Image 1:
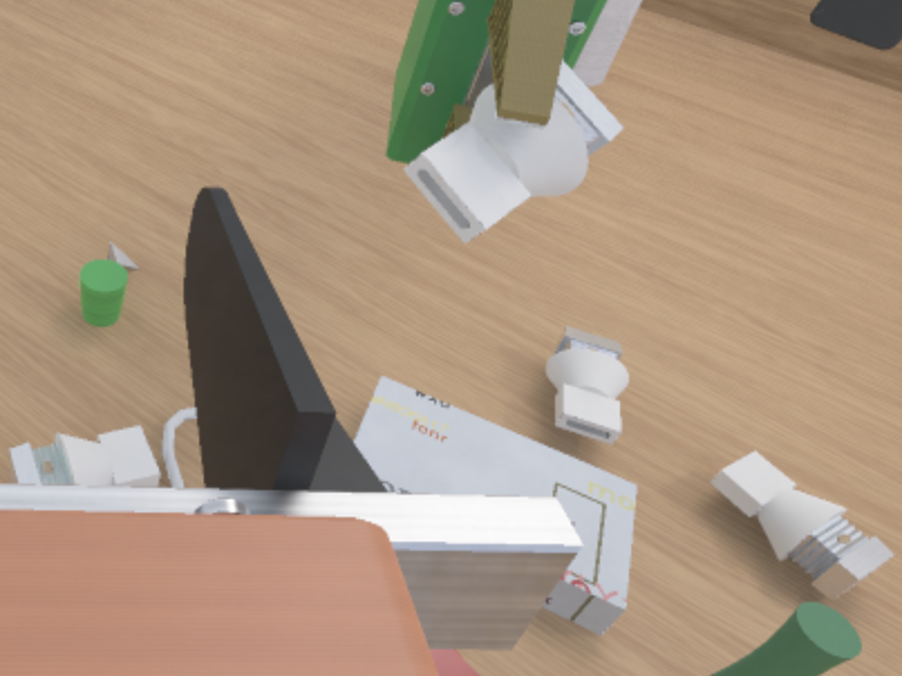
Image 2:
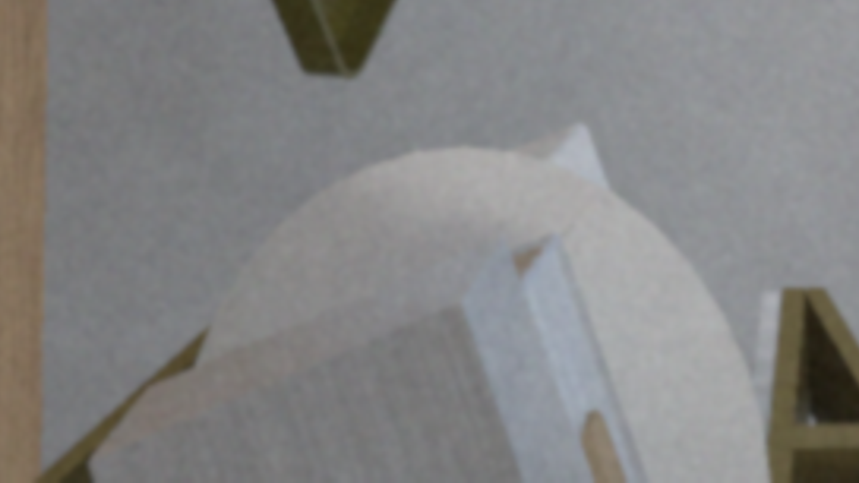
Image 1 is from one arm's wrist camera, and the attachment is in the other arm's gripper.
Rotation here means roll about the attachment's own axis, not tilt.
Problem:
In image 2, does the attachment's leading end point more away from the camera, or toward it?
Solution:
away

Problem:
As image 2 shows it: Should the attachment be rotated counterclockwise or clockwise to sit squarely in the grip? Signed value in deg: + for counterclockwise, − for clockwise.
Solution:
-22
